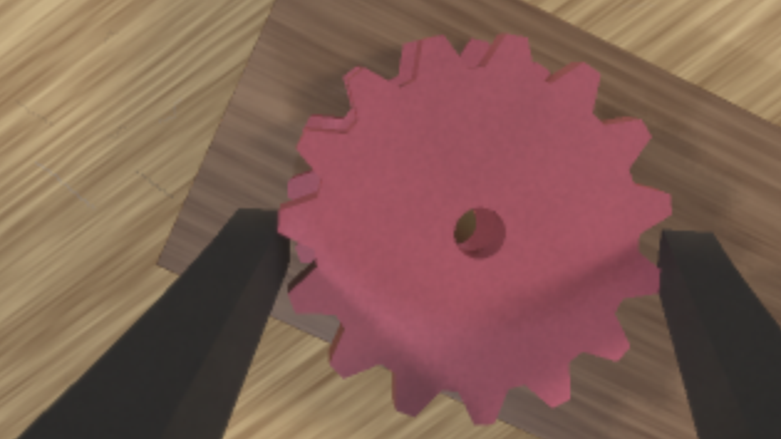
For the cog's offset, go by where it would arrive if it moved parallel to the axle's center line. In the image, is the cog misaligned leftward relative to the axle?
No
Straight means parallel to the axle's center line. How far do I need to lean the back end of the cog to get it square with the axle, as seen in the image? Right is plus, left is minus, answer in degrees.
-6°
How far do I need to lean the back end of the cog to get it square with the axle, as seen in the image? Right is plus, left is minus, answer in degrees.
-6°
